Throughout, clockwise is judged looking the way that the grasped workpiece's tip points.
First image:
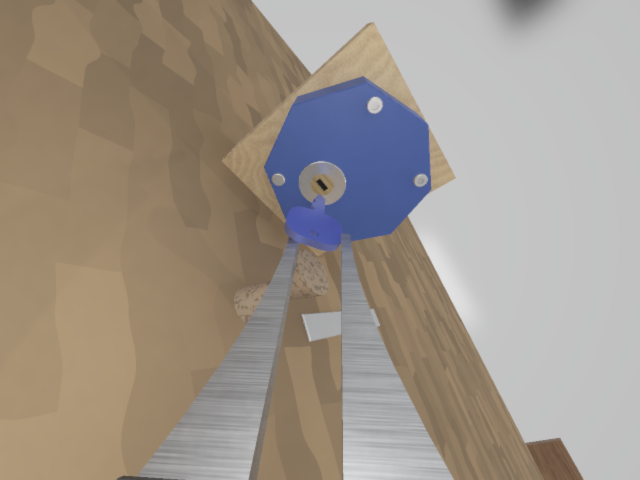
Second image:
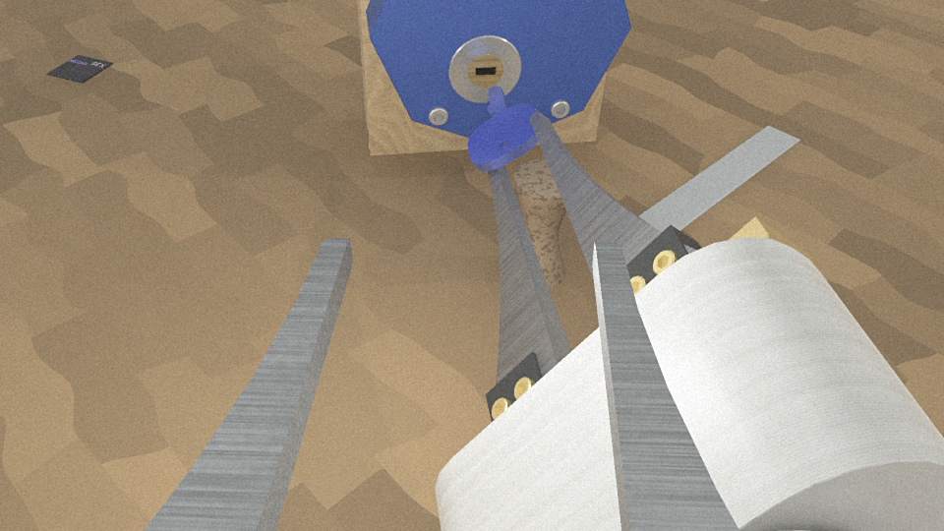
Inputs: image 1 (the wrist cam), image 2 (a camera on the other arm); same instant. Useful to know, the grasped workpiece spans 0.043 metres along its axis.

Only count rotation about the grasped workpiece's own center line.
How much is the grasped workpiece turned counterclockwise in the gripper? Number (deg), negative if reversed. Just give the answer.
-21.2

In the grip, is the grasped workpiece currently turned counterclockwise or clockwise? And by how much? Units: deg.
21.2 deg clockwise
